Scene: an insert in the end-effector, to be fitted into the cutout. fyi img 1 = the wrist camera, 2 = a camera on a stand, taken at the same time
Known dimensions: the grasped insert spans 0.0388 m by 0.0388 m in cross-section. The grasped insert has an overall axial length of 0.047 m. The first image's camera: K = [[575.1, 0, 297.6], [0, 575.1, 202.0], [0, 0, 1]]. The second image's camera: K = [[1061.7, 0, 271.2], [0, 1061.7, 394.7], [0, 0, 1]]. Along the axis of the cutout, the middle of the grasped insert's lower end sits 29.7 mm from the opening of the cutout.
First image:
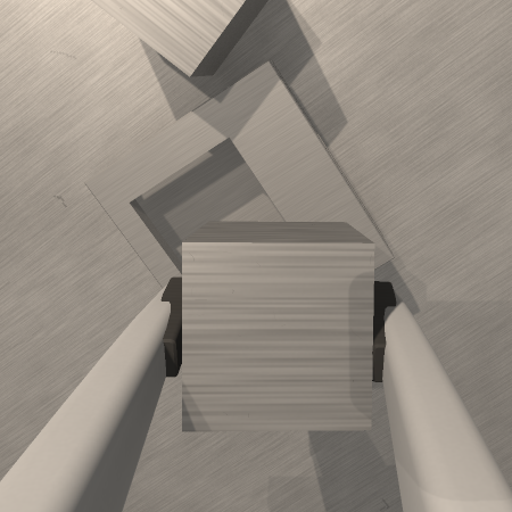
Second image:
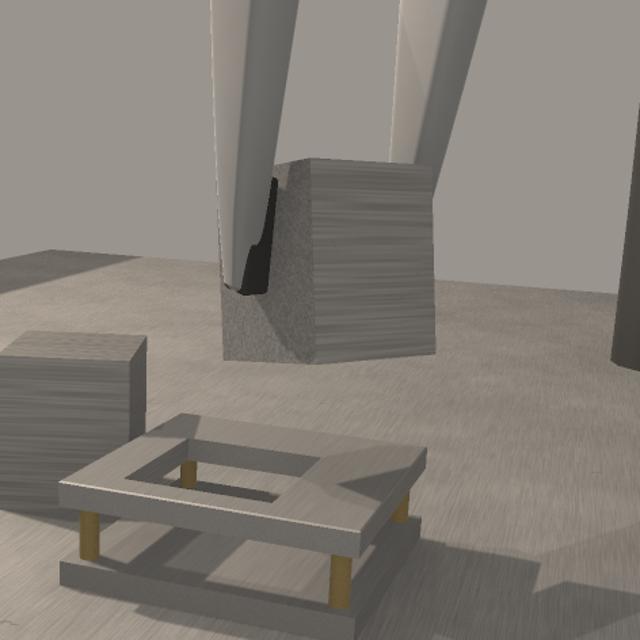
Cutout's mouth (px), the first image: (213, 220)
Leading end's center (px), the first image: (277, 289)
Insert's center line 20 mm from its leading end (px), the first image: (277, 306)
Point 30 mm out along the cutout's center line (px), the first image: (198, 247)
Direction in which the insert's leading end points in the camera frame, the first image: [-0.04, -0.06, 1.00]
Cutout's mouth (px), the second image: (226, 467)
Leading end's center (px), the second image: (328, 357)
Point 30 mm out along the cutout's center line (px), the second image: (230, 355)
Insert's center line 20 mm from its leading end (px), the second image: (325, 279)
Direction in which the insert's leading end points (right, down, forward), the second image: [0.04, 1.00, 0.09]
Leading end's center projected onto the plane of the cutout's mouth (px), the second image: (322, 467)
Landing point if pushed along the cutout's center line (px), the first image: (280, 256)
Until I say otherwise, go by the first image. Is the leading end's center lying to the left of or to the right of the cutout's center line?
Right
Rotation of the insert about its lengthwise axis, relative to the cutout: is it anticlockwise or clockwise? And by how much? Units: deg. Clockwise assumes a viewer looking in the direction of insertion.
Clockwise, 34°
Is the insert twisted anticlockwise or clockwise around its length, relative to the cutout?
Clockwise
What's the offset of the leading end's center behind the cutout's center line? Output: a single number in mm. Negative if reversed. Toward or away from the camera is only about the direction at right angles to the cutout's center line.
6
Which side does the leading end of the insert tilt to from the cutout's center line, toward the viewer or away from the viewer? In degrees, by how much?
Away, 10°
